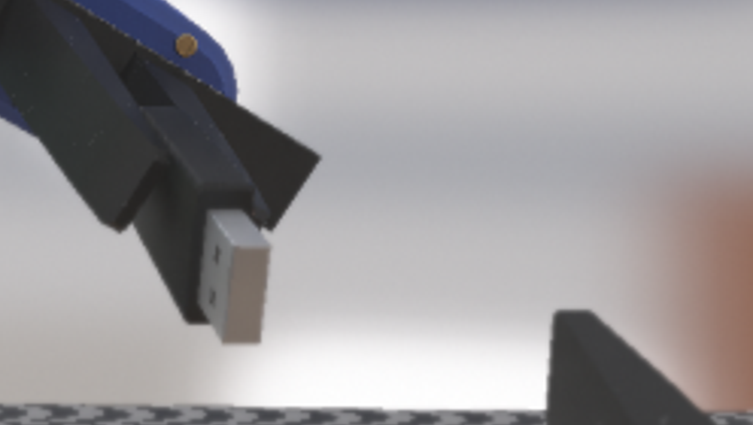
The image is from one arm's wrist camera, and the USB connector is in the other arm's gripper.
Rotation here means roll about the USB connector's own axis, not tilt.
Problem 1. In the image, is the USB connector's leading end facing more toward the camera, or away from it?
Toward
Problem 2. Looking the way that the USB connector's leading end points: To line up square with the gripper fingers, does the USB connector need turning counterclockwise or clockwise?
Counterclockwise
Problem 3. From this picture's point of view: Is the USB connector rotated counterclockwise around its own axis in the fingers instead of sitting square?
Yes
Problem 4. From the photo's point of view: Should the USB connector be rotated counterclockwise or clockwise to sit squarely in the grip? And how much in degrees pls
28° clockwise
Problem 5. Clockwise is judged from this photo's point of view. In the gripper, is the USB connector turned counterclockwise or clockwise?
Counterclockwise
